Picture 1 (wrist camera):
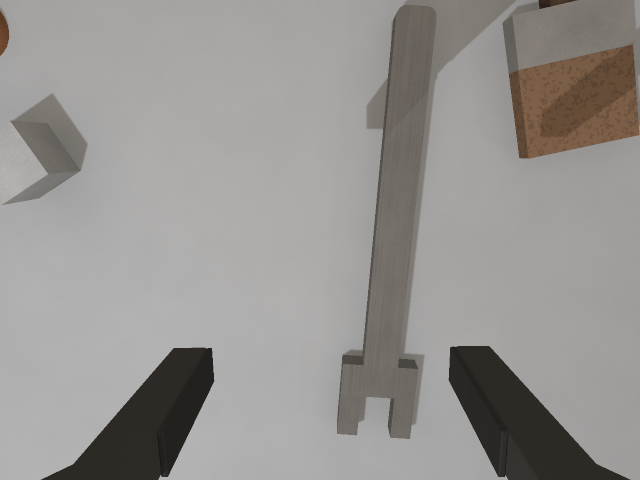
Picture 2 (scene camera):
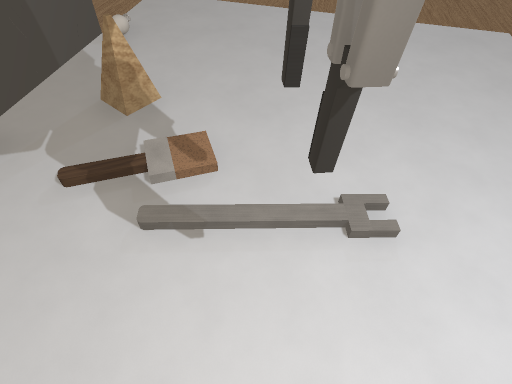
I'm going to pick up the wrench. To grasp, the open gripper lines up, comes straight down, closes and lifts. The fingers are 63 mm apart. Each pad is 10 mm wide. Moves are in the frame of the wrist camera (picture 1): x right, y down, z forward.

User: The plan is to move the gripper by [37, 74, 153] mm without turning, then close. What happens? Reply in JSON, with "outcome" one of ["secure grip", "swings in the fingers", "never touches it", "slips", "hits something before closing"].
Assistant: {"outcome": "swings in the fingers"}

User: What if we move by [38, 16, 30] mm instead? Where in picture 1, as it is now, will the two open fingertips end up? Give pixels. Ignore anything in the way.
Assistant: [347, 387] and [536, 386]

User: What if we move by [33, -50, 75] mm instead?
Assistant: [330, 202] and [476, 201]

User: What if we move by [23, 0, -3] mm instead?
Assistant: [297, 367] and [540, 366]
